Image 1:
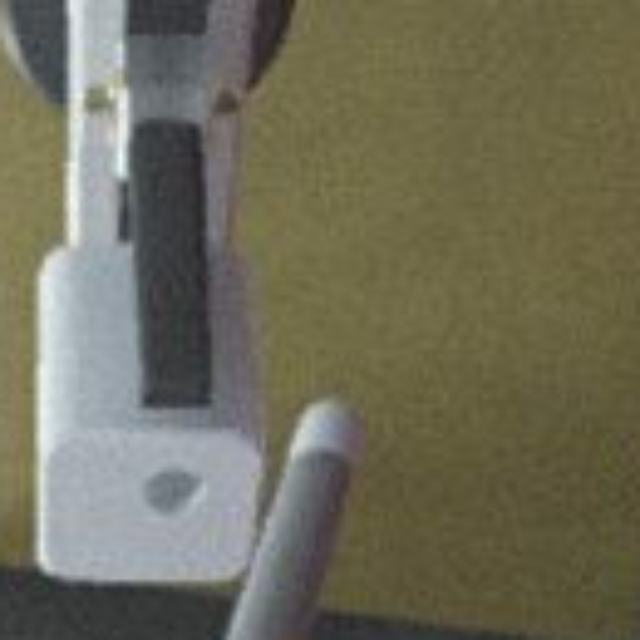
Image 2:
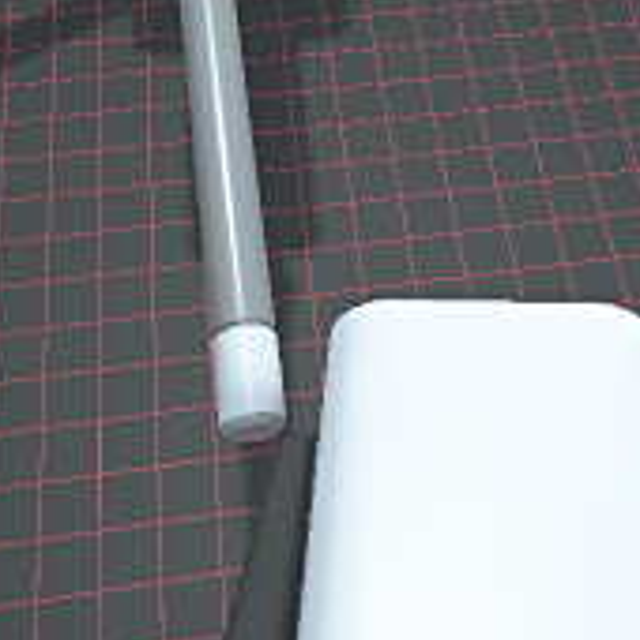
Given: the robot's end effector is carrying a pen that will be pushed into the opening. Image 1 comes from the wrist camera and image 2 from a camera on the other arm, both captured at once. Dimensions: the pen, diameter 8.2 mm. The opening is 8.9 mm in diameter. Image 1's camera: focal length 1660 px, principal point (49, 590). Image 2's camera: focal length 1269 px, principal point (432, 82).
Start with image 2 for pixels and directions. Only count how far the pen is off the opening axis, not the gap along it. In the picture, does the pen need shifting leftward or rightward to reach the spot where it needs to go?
It needs shifting rightward.
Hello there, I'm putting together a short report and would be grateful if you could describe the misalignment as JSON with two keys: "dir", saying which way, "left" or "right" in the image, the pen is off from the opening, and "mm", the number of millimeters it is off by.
{"dir": "left", "mm": 21.1}
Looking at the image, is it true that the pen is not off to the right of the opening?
Yes
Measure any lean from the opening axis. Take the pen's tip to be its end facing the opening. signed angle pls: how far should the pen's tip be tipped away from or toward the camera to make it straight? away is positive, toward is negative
-14.9°
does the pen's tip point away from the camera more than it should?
yes
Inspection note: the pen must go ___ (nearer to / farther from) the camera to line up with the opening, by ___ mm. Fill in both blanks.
Nearer to, 21.5 mm
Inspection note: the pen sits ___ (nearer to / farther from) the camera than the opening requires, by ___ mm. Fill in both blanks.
Farther from, 21.5 mm
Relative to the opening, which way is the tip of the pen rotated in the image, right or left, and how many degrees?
Right, 13.2 degrees
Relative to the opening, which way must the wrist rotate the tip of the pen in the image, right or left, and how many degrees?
Left, 13.2 degrees
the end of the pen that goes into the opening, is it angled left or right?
right
